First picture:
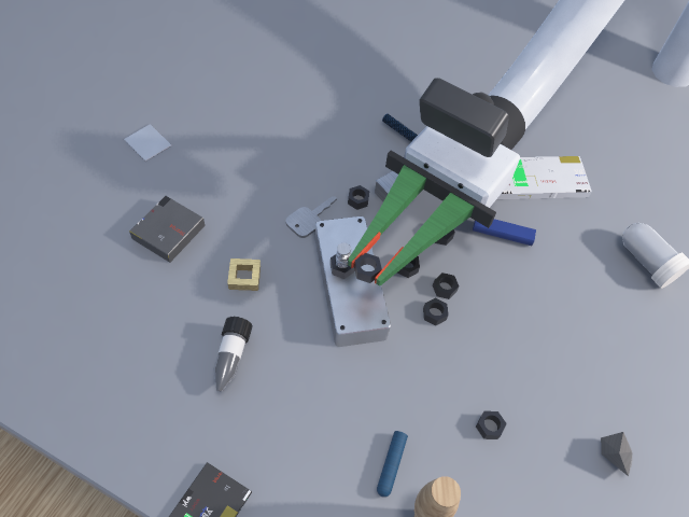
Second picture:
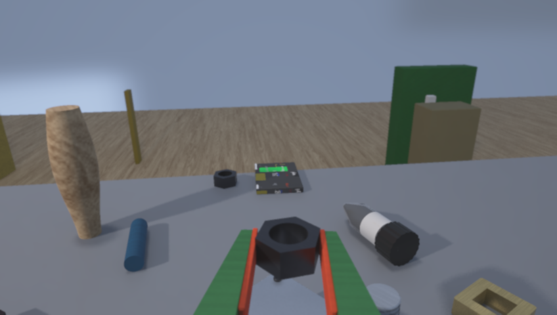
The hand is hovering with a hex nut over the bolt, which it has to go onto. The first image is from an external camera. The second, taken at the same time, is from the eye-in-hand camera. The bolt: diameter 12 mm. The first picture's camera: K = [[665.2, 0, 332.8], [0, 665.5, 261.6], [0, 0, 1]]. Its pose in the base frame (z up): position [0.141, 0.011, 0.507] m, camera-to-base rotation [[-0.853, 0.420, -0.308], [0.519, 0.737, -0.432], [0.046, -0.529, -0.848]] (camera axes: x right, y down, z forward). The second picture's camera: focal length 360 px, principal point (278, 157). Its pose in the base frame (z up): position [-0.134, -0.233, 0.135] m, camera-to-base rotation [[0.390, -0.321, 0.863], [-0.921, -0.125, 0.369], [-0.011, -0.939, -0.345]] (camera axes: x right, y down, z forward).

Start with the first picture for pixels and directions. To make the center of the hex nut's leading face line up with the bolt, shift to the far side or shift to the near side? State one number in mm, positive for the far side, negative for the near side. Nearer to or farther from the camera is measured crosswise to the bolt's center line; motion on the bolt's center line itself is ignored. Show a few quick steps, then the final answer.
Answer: The first picture: leading end at (367, 271), bolt at (344, 248)
The second picture: leading end at (288, 259), bolt at (381, 295)
Let g be the gap along the axis, d the offset away from the first picture's camera, and s the offset to the right in the first picture
s ≈ 20.8 mm
In the first picture it looks -16.0 mm out along the axis: 0.55 g + 0.84 d - 0.03 s = -16.0
In the second picture it looks 4.8 mm out along the axis: 0.77 g - 0.43 d - 0.47 s = 4.8
Solving: g = 6.4 mm, d = -22.5 mm
=> 22.5
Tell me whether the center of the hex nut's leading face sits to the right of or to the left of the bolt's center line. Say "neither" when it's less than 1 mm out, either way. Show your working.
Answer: Leading end at (367, 271), bolt at (344, 248)
Gap along the axis ≈ 6.2 mm
Pushed straight on, it lands at (366, 275)
Its miss has a component of 25.9 px right
Scale that way ≈ 1.25 px/mm
Offset = 25.9 / 1.25 = 20.7 mm
=> right
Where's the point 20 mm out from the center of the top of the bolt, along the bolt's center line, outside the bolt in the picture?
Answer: (345, 234)
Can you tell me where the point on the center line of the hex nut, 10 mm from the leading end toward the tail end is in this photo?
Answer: (368, 264)
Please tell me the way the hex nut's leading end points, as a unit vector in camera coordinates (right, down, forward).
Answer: [-0.04, 0.54, 0.84]
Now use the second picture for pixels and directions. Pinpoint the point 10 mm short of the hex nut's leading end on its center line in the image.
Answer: (288, 233)
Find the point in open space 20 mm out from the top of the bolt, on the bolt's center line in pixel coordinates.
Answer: (387, 240)
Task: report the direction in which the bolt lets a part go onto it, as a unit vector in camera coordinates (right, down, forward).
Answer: [0.01, 0.94, 0.34]
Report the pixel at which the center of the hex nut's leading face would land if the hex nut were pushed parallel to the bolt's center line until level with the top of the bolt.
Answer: (288, 274)
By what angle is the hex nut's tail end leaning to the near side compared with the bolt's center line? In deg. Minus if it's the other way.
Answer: 0
